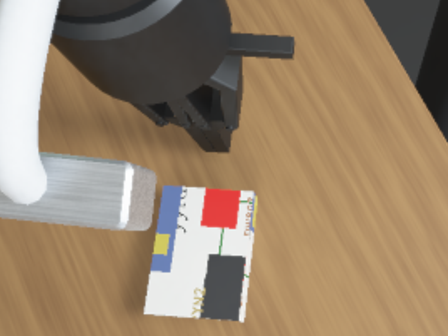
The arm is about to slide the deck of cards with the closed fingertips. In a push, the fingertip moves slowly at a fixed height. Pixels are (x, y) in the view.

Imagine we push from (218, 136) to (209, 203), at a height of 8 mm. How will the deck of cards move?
It slides along with almost no turn.
